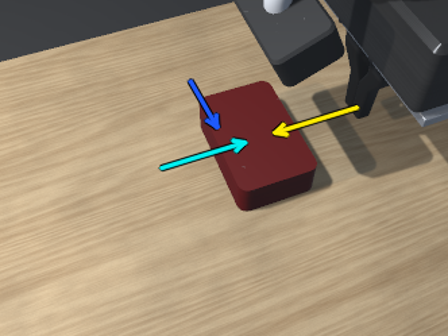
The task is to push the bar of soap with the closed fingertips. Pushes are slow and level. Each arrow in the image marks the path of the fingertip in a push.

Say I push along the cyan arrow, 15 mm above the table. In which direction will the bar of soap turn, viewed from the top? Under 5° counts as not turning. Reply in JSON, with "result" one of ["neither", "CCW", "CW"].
{"result": "neither"}

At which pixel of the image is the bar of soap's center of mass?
(254, 142)

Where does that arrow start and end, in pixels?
From (161, 168) to (244, 142)
